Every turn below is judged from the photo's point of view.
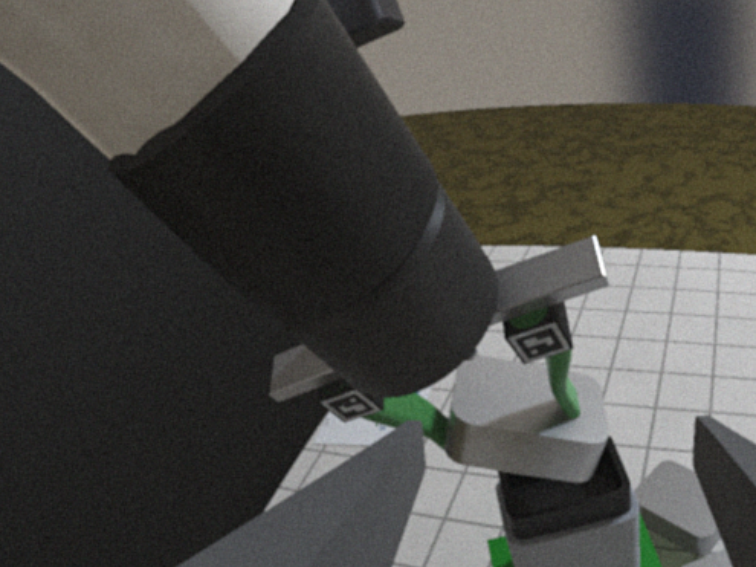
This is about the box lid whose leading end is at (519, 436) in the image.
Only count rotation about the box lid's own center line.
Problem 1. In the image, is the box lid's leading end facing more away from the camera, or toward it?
away

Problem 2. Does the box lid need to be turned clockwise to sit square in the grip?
yes
